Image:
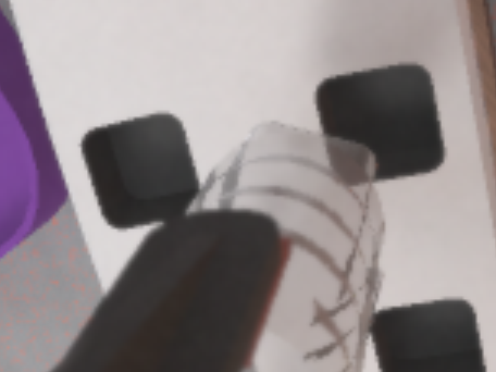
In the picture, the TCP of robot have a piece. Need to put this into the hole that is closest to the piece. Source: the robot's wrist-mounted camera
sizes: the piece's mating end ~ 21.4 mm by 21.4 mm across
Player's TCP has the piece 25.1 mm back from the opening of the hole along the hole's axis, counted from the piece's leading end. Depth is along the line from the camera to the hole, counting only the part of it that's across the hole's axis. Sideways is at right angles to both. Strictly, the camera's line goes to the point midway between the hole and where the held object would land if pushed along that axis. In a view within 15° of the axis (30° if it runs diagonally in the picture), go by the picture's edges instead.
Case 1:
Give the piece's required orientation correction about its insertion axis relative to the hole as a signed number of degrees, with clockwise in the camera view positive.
-26.0°
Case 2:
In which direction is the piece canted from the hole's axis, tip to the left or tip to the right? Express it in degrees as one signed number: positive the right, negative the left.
0.0
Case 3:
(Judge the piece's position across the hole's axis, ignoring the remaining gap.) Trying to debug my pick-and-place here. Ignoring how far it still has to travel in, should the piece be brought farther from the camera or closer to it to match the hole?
Closer
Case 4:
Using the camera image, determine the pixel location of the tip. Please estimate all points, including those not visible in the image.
(302, 190)
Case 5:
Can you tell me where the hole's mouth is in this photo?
(380, 125)
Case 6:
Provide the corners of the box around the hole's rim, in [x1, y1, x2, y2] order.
[310, 59, 448, 189]
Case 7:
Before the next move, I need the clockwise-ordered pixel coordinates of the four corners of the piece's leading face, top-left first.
(255, 118), (378, 149), (348, 259), (231, 230)
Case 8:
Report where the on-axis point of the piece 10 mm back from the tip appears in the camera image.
(293, 214)
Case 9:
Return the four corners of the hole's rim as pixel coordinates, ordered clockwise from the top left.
(310, 80), (428, 59), (448, 169), (335, 189)
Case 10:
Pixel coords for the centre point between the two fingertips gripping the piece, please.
(245, 366)
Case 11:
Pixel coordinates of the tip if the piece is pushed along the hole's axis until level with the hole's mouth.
(322, 140)
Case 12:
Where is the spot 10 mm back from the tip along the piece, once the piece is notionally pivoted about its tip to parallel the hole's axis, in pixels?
(293, 214)
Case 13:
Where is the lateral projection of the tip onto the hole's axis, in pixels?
(368, 173)
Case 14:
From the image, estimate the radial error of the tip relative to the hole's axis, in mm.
11.3
